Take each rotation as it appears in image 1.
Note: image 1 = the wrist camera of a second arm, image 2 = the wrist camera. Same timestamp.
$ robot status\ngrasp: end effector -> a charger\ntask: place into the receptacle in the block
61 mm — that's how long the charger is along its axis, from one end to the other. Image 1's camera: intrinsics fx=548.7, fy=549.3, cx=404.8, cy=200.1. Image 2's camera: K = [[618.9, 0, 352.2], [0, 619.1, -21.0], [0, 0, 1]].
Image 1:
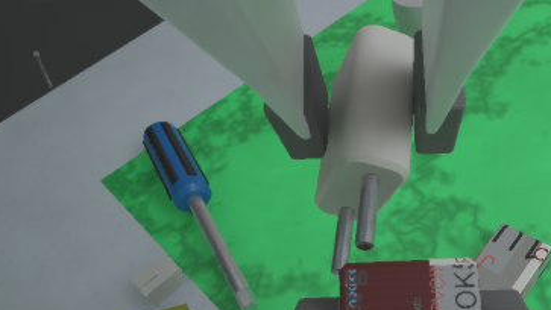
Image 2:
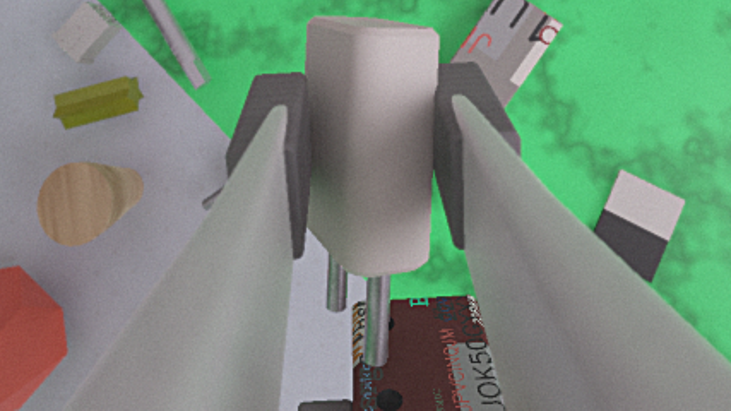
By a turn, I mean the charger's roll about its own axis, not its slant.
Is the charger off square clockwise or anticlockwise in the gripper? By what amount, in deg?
Clockwise, 23 degrees

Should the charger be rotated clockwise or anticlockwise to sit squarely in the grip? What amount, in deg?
Anticlockwise, 23 degrees
